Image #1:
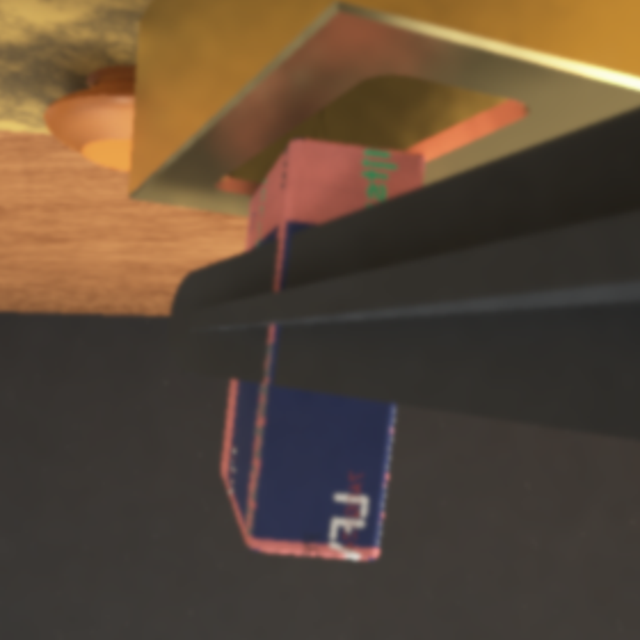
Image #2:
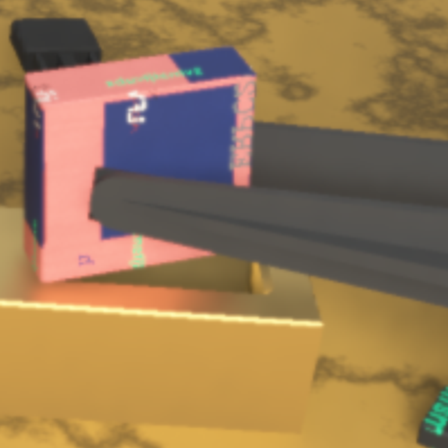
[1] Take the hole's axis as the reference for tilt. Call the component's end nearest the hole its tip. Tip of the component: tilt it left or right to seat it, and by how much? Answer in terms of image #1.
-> Left by 3°
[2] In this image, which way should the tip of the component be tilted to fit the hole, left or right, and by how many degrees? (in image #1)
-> Left, 3 degrees
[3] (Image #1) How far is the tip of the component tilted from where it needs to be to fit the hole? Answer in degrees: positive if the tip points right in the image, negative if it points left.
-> +3°
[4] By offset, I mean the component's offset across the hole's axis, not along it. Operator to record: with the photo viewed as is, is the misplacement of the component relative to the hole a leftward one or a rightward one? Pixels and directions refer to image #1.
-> Leftward
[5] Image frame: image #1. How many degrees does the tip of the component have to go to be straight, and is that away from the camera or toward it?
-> 5°, away from the camera
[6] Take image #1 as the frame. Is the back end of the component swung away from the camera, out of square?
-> Yes
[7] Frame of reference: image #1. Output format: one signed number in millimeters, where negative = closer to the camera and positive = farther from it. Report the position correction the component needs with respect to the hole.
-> -4.2
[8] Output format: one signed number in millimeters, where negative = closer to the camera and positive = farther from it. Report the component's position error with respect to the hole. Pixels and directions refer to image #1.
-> 4.2
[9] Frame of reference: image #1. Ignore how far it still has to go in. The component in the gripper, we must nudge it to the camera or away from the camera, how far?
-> To the camera, 4.2 mm.
